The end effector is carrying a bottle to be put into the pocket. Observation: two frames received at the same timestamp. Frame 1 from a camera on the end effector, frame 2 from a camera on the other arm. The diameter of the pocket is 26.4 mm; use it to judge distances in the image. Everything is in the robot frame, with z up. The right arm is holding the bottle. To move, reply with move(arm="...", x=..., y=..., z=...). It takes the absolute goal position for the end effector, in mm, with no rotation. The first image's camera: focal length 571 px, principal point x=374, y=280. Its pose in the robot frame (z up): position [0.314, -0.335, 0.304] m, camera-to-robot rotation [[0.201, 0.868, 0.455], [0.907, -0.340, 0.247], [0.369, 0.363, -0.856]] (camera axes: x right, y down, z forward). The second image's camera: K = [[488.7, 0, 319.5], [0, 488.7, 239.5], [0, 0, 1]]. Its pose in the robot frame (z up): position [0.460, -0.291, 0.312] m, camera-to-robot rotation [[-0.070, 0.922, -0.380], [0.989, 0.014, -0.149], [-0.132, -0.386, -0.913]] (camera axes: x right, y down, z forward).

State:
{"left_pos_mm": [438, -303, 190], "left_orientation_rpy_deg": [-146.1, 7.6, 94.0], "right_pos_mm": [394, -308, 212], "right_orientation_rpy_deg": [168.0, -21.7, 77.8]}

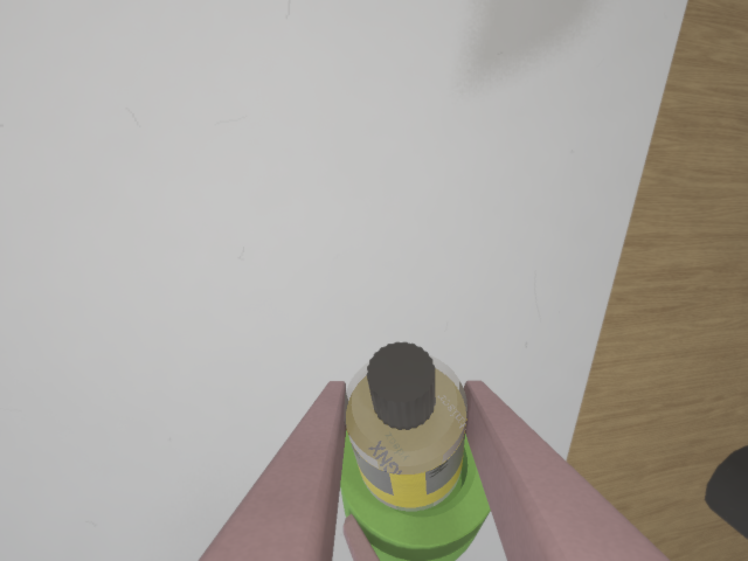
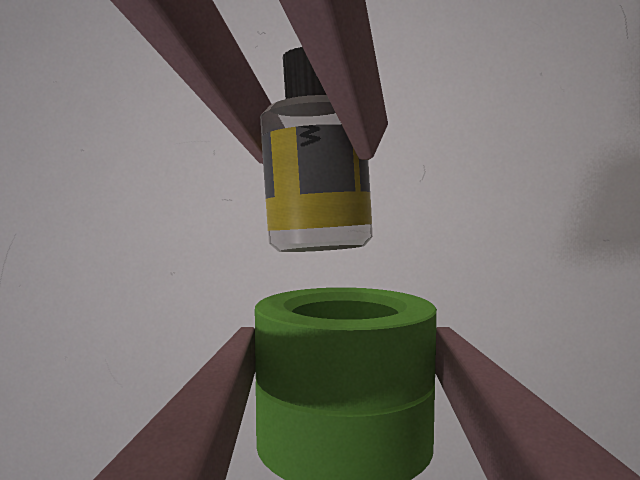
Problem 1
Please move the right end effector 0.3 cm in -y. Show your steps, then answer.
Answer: Now at [394, -308, 212]
Move by [0, -3, 0]
x: 394 + 0 = 394
y: -308 - 3 = -311
z: 212 + 0 = 212
Answer: move(arm="right", x=394, y=-311, z=212)
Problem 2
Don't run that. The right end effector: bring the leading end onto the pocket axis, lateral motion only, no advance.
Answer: move(arm="right", x=392, y=-303, z=209)
